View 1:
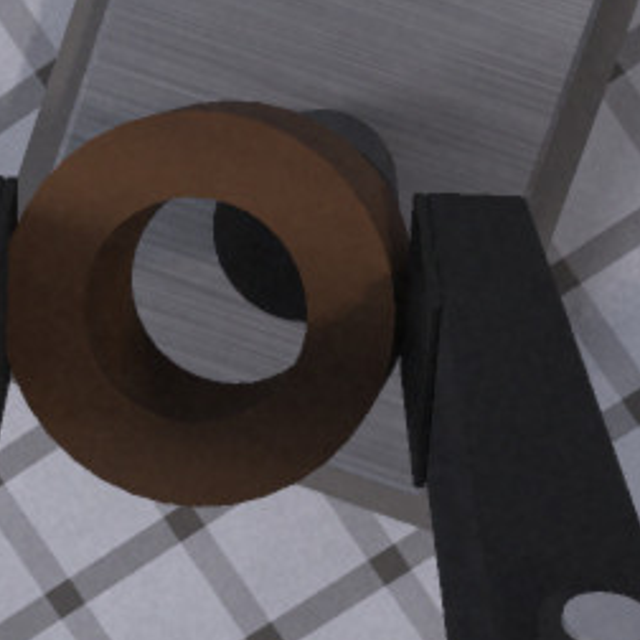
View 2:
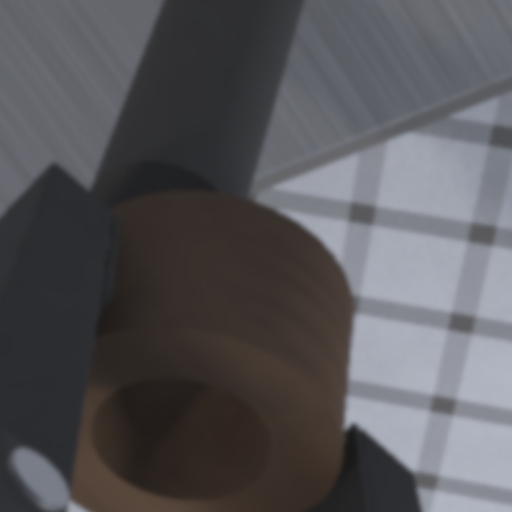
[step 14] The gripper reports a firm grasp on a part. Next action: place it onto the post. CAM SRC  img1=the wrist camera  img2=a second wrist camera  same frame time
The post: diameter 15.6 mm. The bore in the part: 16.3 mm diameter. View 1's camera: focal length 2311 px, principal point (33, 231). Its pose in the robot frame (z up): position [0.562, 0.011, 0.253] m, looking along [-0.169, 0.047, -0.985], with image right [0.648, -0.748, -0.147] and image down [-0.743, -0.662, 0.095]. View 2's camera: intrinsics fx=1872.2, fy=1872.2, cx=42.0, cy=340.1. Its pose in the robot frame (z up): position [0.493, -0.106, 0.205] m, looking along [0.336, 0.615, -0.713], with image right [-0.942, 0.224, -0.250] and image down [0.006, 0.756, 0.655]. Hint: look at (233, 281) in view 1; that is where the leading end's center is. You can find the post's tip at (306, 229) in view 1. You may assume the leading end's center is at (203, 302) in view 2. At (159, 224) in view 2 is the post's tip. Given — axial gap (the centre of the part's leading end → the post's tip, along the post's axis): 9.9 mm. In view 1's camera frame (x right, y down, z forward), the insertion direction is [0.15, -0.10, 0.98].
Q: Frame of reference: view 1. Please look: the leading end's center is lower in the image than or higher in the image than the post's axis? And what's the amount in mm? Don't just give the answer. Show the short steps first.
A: Leading end at (233, 281), post at (306, 229)
Gap along the axis ≈ 9.9 mm
Pushed straight on, it lands at (240, 267)
Its miss has a component of 39.2 px down in the image
Scale that way ≈ 11.95 px/mm
Offset = 39.2 / 11.95 = 3.3 mm
Answer: 3.3 mm lower
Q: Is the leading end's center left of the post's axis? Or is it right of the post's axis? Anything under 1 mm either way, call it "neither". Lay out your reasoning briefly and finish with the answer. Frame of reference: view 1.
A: Leading end at (233, 281), post at (306, 229)
Gap along the axis ≈ 9.9 mm
Pushed straight on, it lands at (240, 267)
Its miss has a component of 66.1 px left
Scale that way ≈ 12.07 px/mm
Offset = 66.1 / 12.07 = 5.5 mm
Answer: Left
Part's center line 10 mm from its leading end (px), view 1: (211, 296)
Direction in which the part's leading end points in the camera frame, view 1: [0.24, -0.10, 0.97]
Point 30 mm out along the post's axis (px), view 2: (90, 430)
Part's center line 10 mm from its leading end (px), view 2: (191, 377)
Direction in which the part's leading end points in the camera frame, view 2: [0.17, -0.71, 0.69]
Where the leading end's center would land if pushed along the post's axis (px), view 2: (222, 238)
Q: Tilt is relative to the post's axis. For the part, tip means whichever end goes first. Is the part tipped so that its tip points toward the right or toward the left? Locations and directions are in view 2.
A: Its tip points toward the left.
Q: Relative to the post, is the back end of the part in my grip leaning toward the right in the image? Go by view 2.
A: Yes
